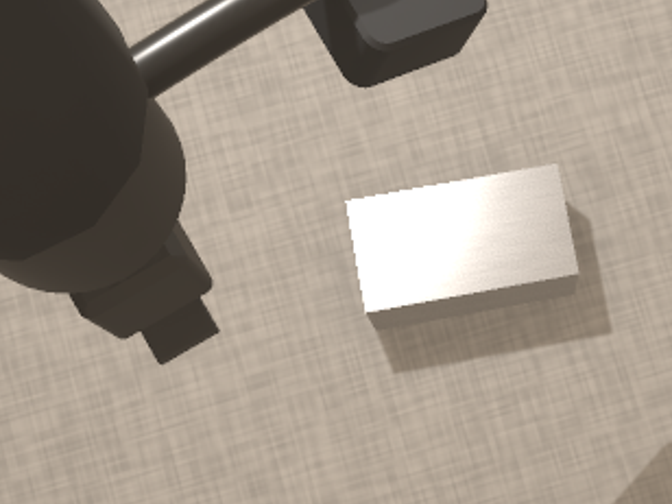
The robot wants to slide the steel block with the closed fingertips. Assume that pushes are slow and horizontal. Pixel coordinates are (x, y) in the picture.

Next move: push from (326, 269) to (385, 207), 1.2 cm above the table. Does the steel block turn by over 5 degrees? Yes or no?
Yes
